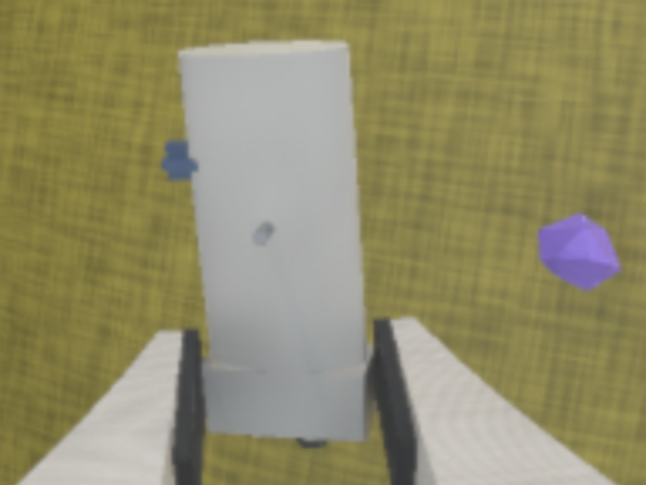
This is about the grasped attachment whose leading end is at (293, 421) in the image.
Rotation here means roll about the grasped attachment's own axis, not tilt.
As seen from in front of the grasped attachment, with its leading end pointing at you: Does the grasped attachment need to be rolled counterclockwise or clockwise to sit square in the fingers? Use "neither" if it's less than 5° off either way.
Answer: Clockwise
